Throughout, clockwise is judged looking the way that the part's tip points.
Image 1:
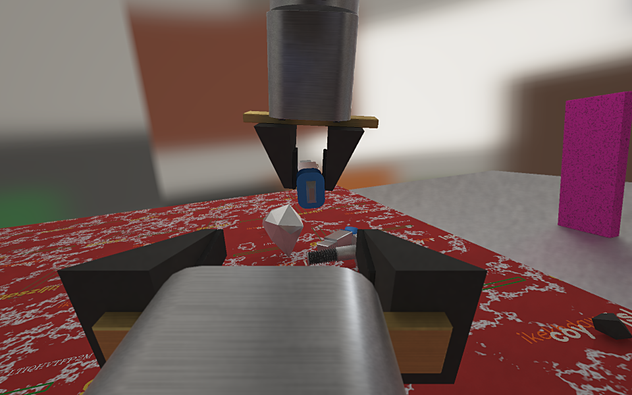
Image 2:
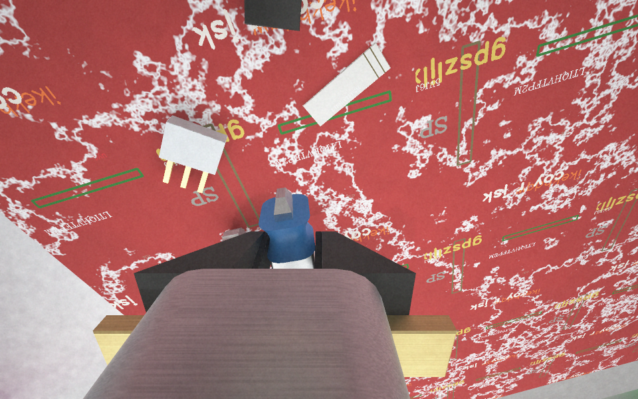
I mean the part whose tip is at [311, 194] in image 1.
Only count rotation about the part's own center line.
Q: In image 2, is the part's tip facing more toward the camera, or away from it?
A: toward

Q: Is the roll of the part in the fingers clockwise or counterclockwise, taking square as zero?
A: clockwise

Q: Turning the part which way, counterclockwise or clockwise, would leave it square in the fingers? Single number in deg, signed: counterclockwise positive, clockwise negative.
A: +5
